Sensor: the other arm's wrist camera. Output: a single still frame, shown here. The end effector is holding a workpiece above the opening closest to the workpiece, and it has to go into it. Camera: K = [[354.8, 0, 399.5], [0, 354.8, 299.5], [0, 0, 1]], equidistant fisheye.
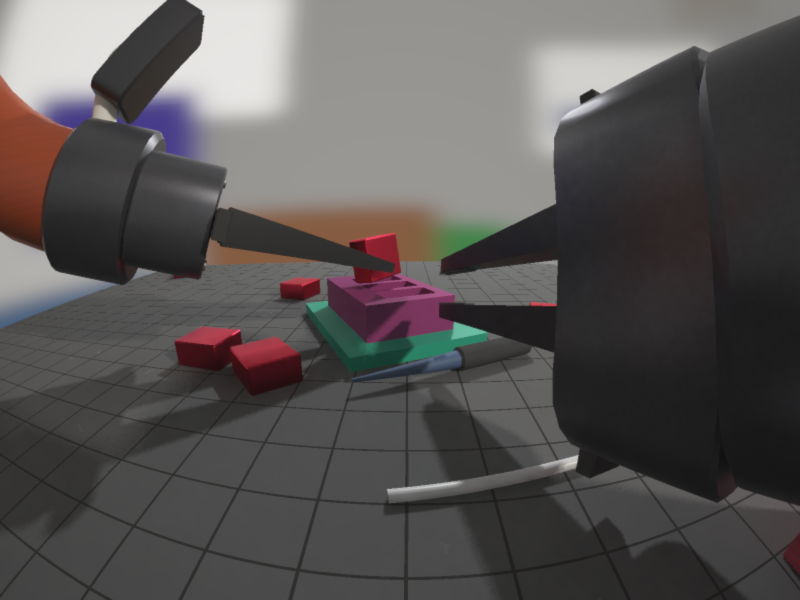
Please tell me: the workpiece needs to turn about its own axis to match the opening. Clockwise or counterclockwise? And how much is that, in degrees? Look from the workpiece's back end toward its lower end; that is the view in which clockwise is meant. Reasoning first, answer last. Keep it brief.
Across its lower end, its midline runs from [371, 278] to [386, 277]
Matched to the opening, that would run from [375, 276] to [383, 278]
So it's rolled about 27° counterclockwise
=> 27 deg clockwise

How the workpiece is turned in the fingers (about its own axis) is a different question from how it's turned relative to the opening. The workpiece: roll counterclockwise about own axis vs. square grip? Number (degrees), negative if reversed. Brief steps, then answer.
Across its lower end, its midline runs from [371, 278] to [386, 277]
Square in the fingers, that would run from [374, 277] to [384, 278]
So it's rolled about 21° counterclockwise
=> 21

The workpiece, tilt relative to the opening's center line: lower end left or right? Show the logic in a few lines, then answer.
Lower end at [379, 277]
20 mm back along its center line: [373, 244]
If it were straight, that would be at [378, 244]
The difference has a component of 4.9 px left
At about 1.7 px/mm, that's 4.9 / 1.7 = 2.9 mm
Its back end leans asin(2.9 / 20) = 8° that way, so its lower end points right
=> right

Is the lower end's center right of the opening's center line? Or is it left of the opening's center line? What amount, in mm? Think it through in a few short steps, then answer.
Lower end at [379, 277], opening at [390, 285]
Gap along the axis ≈ 5.1 mm
Pushed straight in, it lands at [379, 286]
Its miss has a component of 10.7 px left
Scale that way ≈ 1.66 px/mm
Offset = 10.7 / 1.66 = 6.4 mm
=> 6.4 mm left

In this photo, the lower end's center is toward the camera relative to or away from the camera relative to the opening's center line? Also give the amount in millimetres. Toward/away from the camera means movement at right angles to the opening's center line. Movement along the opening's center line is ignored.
Hard to tell from this view: probably between 5.0 mm toward and 7.0 mm away. I'd look again from closer, or from another side.

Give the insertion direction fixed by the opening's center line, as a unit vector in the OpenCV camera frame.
[0.00, 0.97, 0.25]
